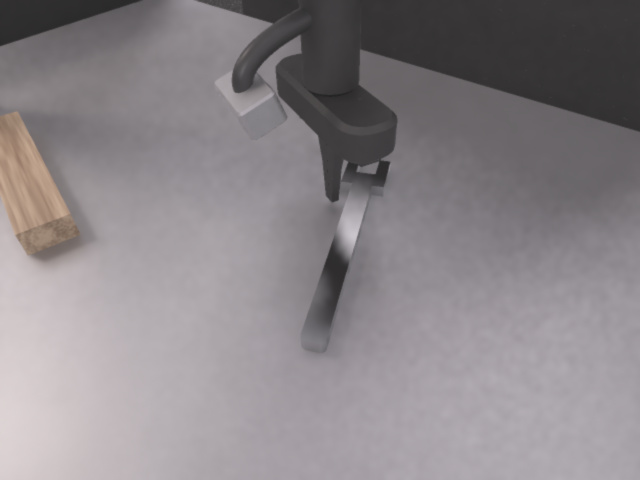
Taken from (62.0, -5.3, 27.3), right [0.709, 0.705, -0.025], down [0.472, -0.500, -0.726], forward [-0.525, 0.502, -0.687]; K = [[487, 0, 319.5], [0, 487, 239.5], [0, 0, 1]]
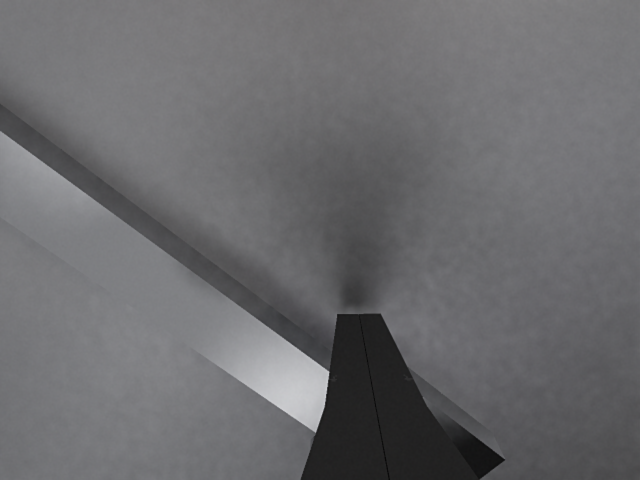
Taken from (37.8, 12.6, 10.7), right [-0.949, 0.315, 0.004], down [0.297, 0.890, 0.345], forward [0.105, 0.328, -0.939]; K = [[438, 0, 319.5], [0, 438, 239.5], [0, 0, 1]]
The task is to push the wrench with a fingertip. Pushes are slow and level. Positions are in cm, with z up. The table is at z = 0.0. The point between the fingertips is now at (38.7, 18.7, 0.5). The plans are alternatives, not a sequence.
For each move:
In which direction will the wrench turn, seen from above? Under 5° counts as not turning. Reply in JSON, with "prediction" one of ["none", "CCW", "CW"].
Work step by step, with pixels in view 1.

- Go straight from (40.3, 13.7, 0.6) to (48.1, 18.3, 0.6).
Center of mass: (349, 229)
Path: (304, 234) to (416, 252)
Looking along the push, its line passes 1.5 cm right of the center of mass.
Pushing on the right turns it counterclockwise.
Answer: {"prediction": "CCW"}

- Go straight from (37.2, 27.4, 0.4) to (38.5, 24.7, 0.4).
Center of mass: (349, 229)
Path: (382, 152) to (375, 169)
The line of the push goes through the center of mass.
That leaves almost no lever to turn it.
Answer: {"prediction": "none"}

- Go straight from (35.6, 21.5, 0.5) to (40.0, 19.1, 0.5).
Center of mass: (349, 229)
Path: (329, 171) to (346, 203)
Looking along the push, its line passes 0.9 cm left of the center of mass.
The fingertip meets that side 60° from head-on, so it slides along it, and the force ends up near the center of mass.
Answer: {"prediction": "none"}
